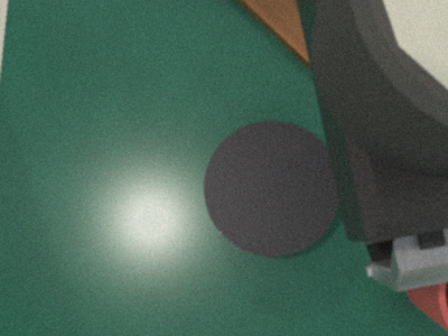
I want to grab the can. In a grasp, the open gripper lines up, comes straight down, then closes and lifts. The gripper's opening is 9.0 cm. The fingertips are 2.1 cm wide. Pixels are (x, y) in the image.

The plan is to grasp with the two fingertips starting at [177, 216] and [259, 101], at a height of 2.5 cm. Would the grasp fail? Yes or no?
Yes
